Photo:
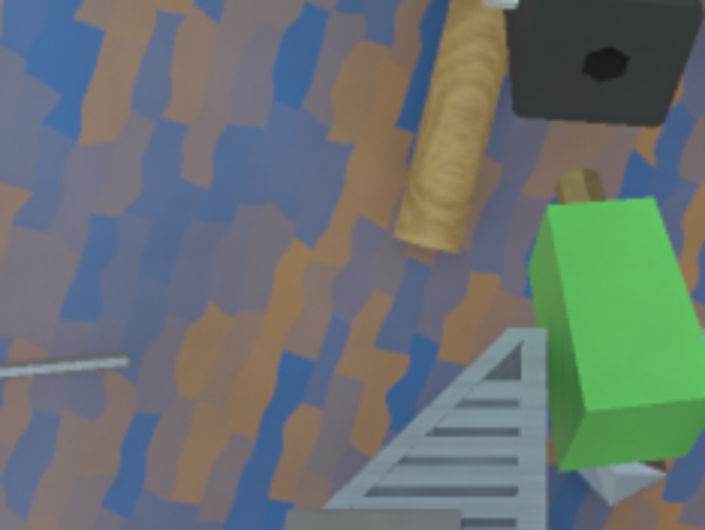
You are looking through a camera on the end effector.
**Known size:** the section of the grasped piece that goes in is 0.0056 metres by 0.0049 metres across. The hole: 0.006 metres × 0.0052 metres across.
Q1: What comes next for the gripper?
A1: Tilt the grasped piece's tail end 6 degrees left and 8 degrees to the near side, pivoting on its tip. Twist it 2 degrees clockwise, as seen from its tail end. Shift the grasped piece 5.1 mm right and 6.2 mm to the near side. Then slide it straight in.
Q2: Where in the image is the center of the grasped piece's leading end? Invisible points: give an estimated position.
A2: (576, 179)
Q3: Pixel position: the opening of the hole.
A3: (605, 64)
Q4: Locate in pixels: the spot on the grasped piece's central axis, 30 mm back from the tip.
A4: (632, 410)
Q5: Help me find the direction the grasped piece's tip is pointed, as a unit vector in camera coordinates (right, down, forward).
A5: [-0.20, -0.89, 0.40]
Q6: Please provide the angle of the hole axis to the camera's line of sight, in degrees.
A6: 46 degrees
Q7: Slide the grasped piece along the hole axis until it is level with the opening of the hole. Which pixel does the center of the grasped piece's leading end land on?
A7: (567, 106)
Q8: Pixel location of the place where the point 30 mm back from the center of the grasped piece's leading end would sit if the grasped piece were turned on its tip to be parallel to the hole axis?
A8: (602, 397)
